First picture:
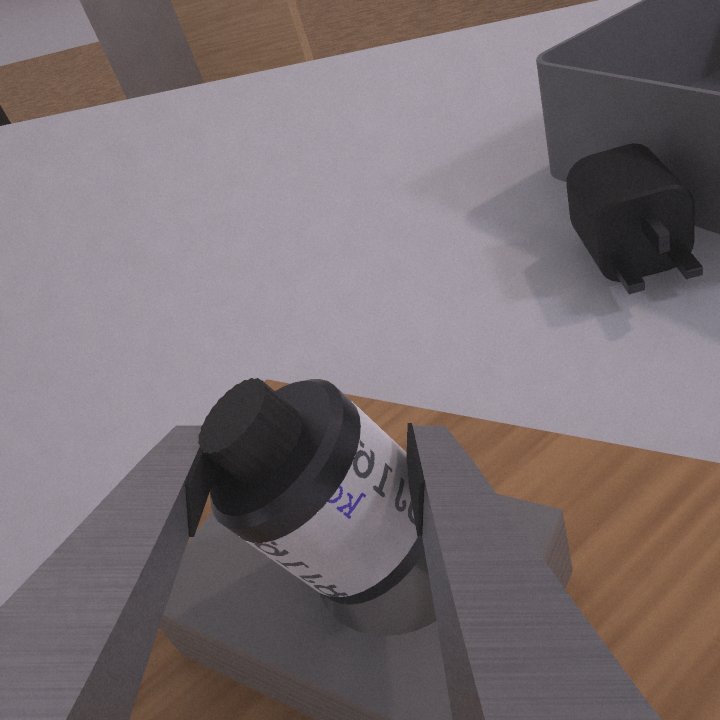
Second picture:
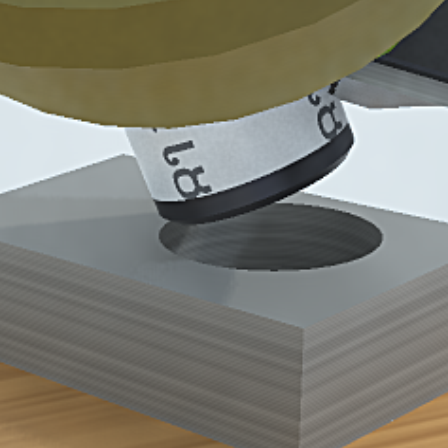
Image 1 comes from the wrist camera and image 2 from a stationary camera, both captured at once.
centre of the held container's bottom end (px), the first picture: (376, 532)
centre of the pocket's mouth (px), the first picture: (395, 558)
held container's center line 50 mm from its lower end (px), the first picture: (240, 422)
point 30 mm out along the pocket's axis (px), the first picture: (364, 484)
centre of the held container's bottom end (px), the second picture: (258, 184)
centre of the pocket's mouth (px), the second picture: (268, 234)
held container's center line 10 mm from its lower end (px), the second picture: (240, 138)
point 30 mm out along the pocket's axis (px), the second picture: (273, 86)
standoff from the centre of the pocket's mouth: 9.9 mm
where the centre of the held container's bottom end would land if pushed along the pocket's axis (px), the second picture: (256, 231)
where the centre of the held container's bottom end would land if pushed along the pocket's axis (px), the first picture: (386, 555)
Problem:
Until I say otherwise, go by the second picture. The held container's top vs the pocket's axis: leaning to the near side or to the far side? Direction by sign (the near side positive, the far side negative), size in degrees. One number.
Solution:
-1
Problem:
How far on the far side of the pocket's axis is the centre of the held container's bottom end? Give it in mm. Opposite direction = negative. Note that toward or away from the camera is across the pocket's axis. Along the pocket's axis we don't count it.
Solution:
1.8
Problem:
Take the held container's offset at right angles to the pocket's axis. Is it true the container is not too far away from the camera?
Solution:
No
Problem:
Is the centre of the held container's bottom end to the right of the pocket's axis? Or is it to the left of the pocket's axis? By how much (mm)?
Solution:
left, 2.3 mm
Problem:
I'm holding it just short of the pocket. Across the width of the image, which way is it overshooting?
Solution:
To the left.
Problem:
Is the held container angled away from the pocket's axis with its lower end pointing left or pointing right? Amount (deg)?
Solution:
right, 22 degrees
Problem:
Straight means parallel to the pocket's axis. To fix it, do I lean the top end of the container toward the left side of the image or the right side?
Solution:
Right side
